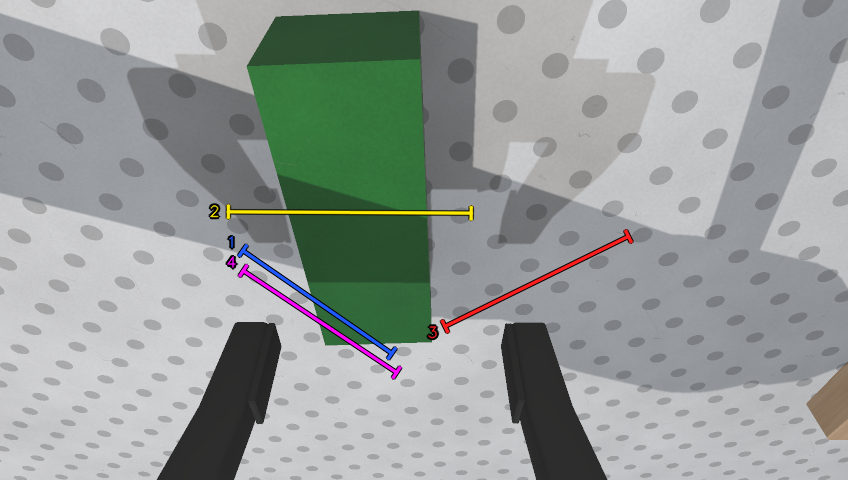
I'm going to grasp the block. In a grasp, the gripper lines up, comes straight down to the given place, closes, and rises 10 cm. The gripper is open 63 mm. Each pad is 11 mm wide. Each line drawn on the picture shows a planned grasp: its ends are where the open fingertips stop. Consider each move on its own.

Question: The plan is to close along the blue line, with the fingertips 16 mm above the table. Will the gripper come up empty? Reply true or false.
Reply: true

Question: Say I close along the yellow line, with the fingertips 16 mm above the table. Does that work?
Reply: Yes.
